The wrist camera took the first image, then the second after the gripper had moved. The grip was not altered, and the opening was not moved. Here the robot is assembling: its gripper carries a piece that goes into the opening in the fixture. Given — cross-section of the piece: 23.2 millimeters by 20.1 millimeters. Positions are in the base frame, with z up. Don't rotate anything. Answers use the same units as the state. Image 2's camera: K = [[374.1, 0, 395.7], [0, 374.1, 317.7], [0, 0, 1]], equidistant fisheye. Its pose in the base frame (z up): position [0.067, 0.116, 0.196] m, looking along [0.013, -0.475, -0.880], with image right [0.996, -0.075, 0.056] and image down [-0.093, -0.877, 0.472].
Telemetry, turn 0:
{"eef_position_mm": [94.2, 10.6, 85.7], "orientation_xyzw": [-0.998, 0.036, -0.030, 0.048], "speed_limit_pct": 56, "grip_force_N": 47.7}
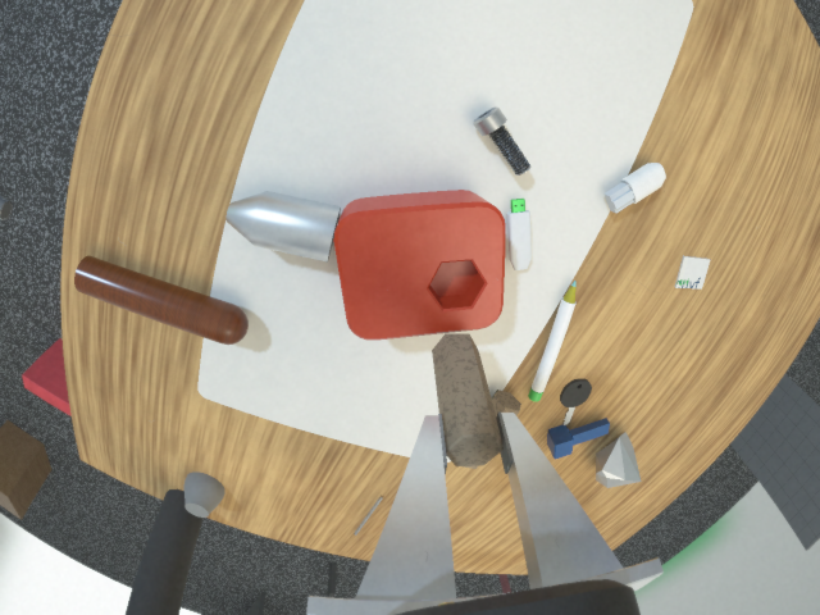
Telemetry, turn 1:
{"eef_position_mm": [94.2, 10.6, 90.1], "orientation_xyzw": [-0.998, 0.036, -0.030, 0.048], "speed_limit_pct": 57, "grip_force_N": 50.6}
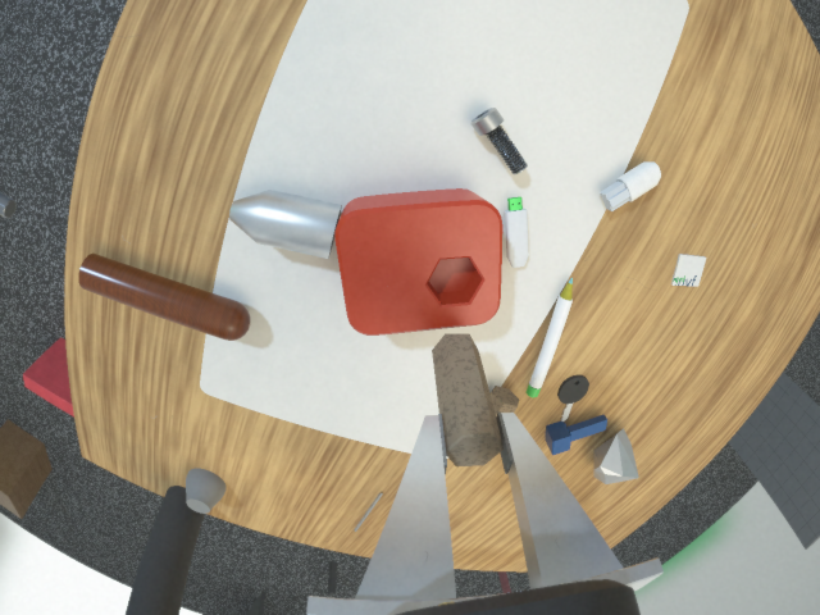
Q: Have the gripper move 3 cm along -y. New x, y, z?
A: [94.2, -19.4, 90.1]
